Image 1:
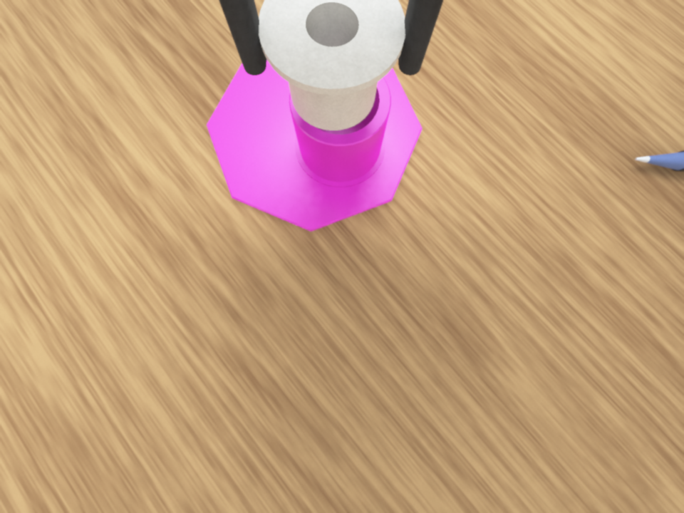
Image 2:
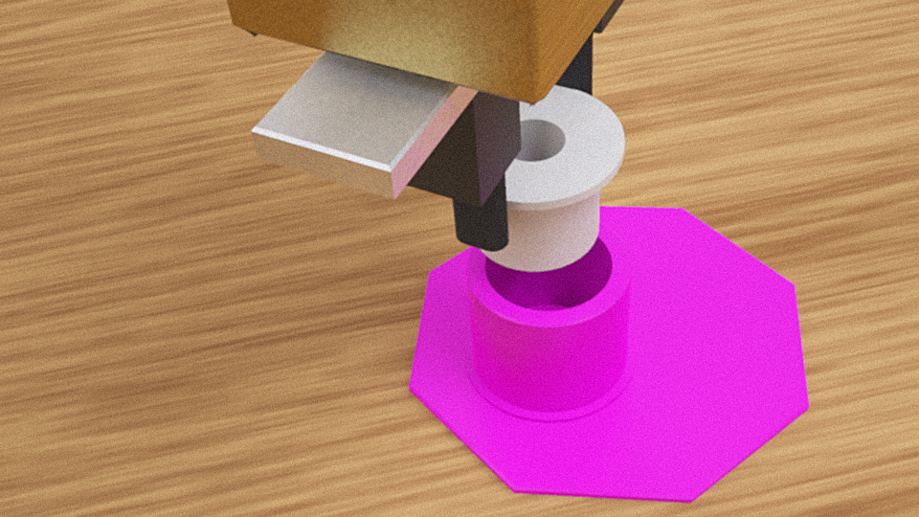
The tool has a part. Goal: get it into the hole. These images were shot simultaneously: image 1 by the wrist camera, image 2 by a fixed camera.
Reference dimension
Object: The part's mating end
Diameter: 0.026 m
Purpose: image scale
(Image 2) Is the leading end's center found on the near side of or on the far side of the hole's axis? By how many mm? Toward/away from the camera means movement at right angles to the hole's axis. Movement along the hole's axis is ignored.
4 mm to the far side
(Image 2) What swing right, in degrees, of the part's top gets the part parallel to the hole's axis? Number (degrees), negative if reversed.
0
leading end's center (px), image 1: (333,92)
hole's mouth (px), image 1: (340,98)
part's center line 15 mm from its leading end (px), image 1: (332,52)
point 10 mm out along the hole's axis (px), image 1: (340,76)
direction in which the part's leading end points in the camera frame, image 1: [-0.02, 0.19, 0.98]
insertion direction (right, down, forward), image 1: [0.00, 0.19, 0.98]
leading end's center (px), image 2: (535,225)
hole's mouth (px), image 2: (548,264)
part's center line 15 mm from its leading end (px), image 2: (533,171)
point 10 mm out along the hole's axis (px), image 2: (547,229)
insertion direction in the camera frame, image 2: [0.06, 0.71, 0.71]
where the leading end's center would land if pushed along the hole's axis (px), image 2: (536,252)
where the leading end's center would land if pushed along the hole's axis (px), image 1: (333,108)
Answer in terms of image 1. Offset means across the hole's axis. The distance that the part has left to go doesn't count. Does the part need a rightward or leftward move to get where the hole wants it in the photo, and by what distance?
Rightward, 2 mm
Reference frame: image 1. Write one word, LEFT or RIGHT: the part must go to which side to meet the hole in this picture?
RIGHT
